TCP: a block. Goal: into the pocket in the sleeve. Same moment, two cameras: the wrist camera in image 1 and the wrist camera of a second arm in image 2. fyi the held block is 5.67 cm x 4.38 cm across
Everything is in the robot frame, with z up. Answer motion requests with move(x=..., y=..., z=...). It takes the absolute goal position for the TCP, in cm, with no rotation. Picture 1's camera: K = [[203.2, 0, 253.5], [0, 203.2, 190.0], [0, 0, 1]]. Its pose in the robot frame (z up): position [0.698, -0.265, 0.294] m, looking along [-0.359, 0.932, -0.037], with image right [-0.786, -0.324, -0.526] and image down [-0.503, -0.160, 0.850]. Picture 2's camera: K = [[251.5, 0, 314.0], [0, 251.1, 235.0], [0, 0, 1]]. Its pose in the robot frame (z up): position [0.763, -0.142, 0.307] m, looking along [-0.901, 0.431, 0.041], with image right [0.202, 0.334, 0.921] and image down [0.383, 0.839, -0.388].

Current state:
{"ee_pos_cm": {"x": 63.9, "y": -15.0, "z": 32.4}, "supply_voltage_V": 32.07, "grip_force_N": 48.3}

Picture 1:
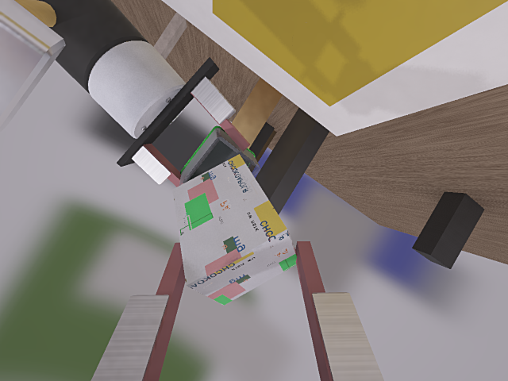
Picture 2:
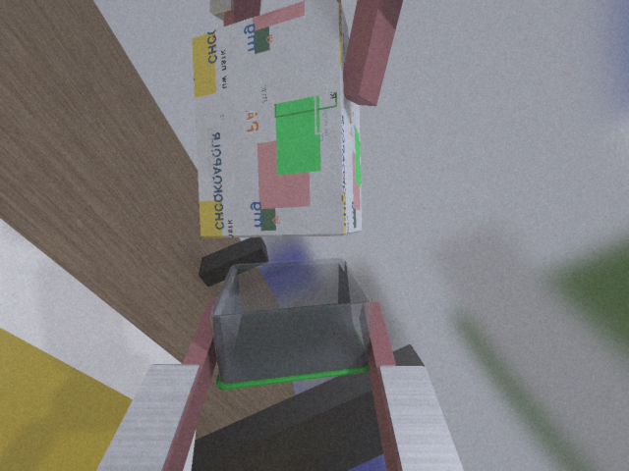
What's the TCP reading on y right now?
-15.0 cm
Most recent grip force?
48.3 N
